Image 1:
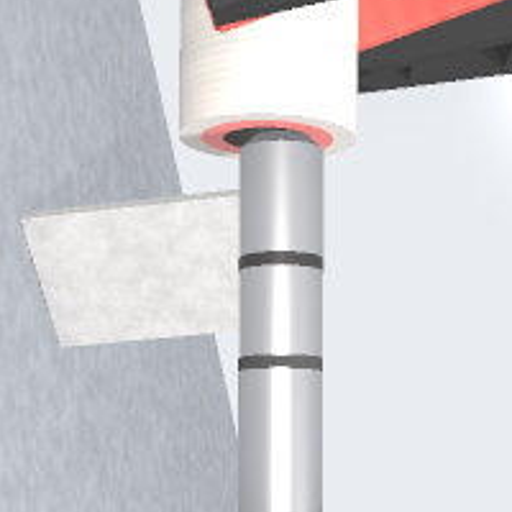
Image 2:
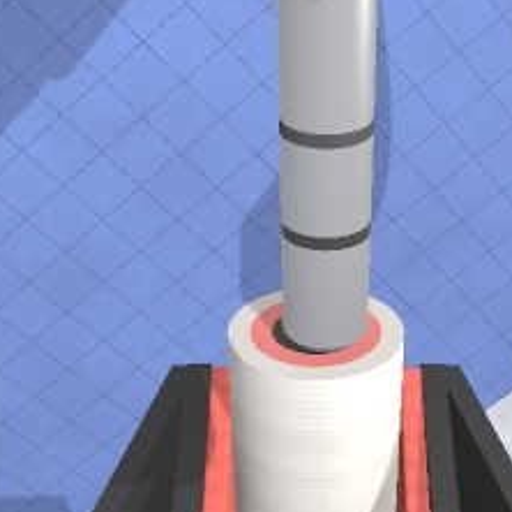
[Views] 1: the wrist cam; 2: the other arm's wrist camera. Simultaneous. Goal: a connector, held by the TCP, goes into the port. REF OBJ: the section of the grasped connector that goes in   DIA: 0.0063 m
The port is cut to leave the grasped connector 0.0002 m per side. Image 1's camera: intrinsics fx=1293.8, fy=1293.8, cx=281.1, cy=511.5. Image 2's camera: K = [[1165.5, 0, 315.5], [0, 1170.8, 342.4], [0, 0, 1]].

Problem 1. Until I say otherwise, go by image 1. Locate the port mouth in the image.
(267, 138)

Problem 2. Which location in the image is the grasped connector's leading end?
(281, 138)

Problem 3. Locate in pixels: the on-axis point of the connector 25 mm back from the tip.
(280, 471)

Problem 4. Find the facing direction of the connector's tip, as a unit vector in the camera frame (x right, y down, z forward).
[0.00, -1.00, -0.02]

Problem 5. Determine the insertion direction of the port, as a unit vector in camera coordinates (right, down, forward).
[0.02, -1.00, -0.02]

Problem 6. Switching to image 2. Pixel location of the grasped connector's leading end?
(325, 336)

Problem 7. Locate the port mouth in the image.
(315, 330)

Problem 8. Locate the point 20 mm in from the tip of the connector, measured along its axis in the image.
(326, 79)

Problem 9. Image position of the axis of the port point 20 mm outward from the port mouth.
(315, 75)

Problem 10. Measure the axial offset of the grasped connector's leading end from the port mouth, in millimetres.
0 mm

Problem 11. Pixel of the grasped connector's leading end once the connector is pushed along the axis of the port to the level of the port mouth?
(325, 338)

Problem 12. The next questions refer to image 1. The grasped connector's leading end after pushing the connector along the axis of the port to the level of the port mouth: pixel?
(281, 136)

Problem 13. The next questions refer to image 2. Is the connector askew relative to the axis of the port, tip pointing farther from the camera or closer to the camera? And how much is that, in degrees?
Farther, 1°

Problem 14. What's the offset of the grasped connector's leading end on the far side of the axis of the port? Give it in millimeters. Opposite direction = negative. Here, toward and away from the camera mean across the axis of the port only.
-1

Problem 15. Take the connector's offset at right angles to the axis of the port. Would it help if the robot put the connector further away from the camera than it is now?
Yes

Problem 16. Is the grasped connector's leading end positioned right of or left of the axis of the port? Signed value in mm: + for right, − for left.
+1

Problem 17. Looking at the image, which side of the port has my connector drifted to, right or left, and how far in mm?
Right, 1 mm
